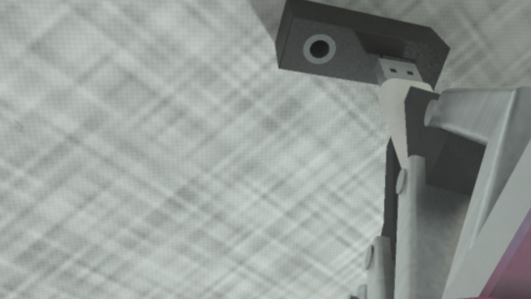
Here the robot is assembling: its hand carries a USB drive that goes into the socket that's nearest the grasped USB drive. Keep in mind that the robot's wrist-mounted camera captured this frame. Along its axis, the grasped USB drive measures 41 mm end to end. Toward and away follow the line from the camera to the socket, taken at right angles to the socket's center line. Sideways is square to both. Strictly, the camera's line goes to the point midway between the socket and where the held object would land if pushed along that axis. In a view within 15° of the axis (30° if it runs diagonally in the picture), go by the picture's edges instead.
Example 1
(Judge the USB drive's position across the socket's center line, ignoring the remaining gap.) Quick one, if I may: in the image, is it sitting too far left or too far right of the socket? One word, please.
left
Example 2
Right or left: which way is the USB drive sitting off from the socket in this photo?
left
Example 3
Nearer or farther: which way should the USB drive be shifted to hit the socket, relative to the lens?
Farther
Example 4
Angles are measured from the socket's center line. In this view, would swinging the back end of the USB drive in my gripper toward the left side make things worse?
Yes
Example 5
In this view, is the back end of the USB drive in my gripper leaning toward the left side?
Yes
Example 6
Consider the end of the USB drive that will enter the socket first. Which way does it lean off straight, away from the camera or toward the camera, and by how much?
Toward the camera, 6°
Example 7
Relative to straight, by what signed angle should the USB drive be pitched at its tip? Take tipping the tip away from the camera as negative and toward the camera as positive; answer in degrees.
-6°
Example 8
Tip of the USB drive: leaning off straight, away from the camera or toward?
Toward
